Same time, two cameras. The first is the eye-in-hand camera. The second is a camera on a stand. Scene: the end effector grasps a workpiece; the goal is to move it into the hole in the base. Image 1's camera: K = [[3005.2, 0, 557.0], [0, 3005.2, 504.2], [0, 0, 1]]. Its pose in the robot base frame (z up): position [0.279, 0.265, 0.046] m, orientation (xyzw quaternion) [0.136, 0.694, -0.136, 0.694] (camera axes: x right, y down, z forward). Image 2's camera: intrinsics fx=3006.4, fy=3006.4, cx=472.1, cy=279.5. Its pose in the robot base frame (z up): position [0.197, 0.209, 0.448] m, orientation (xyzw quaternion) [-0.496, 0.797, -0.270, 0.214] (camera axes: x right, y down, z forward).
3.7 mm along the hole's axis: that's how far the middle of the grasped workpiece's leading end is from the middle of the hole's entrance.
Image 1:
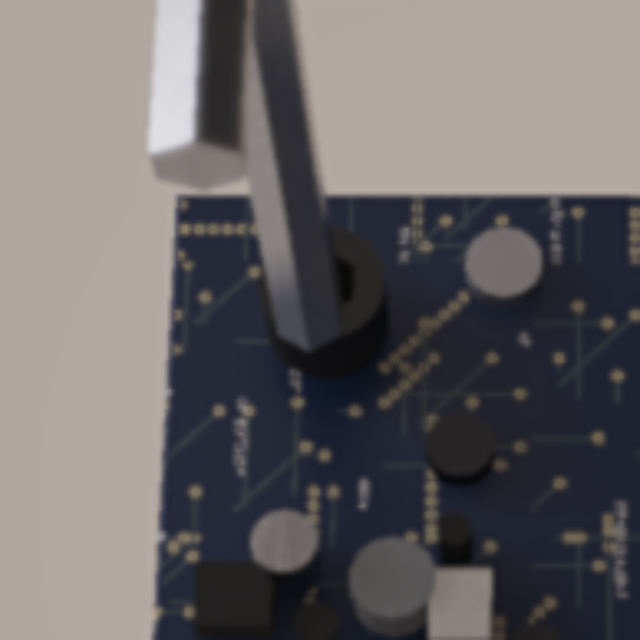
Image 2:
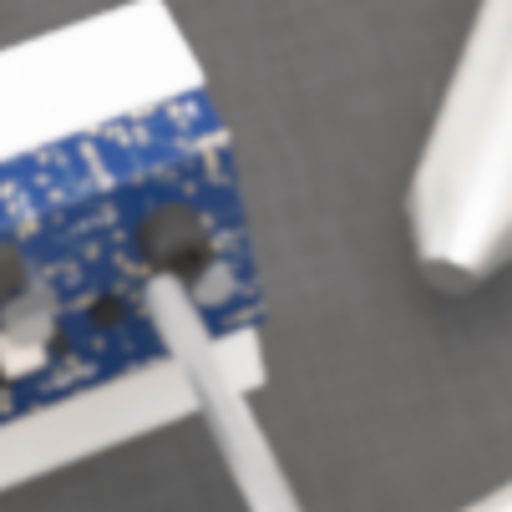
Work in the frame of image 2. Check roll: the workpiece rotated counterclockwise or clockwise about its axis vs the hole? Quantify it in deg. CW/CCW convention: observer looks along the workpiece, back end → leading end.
0 deg
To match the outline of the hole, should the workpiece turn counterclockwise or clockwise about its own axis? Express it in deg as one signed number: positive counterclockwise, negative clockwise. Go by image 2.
0
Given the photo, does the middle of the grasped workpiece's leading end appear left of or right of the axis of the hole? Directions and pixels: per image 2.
Left
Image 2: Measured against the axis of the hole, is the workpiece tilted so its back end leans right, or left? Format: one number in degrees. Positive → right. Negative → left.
0
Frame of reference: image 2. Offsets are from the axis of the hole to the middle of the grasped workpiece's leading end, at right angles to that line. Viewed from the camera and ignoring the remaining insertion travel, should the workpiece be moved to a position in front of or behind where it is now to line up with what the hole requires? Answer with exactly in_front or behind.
behind
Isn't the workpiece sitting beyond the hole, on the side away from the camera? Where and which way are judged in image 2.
No
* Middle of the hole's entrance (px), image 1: [321, 281]
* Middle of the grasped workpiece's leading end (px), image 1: [310, 320]
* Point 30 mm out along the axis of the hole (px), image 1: [295, 120]
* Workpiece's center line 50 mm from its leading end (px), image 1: [259, 30]
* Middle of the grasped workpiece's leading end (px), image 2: [160, 287]
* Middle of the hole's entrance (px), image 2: [184, 262]
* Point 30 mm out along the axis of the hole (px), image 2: [251, 386]
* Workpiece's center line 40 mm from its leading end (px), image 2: [249, 458]
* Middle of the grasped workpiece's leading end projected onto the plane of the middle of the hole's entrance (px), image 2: [152, 273]
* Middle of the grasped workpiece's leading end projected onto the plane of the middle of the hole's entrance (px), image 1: [313, 338]
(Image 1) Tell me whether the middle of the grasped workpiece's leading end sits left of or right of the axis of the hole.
Left
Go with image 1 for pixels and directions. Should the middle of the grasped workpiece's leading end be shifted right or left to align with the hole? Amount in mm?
Right, 1.6 mm
